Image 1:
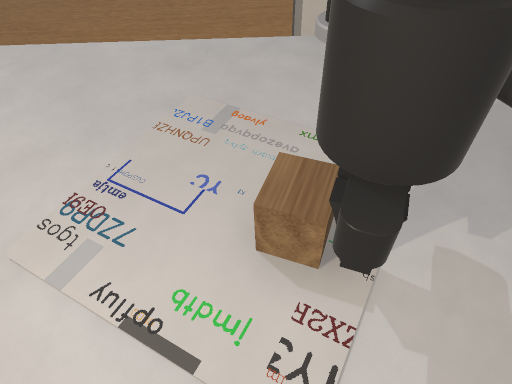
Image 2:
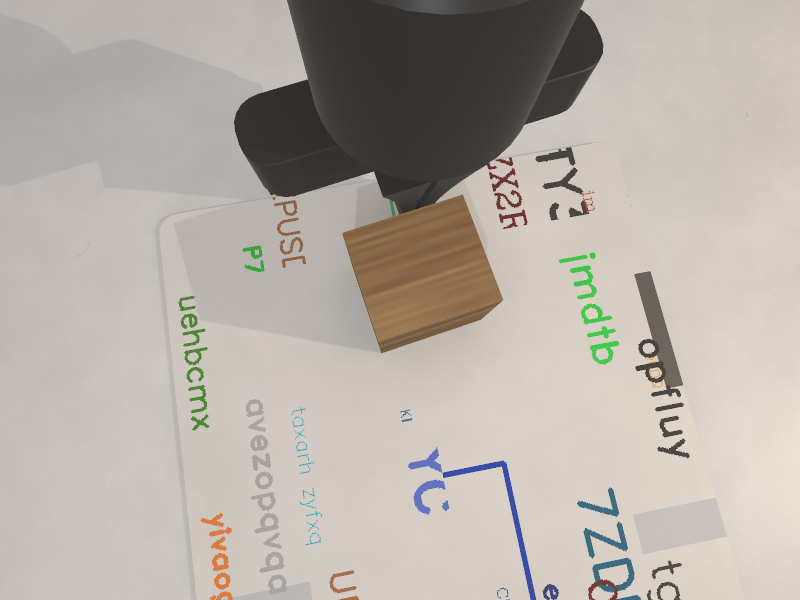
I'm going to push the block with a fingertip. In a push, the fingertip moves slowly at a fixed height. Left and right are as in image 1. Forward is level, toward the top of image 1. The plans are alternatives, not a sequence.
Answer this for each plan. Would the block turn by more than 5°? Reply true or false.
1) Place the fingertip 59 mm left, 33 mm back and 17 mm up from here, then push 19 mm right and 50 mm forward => false
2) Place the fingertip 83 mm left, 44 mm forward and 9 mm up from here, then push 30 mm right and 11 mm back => false
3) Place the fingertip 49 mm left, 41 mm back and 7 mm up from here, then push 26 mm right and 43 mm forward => true
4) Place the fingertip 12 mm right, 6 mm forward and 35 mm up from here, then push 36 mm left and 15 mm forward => false
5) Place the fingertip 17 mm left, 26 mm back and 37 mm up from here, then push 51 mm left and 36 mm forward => true
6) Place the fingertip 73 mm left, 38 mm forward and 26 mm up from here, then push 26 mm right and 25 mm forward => true
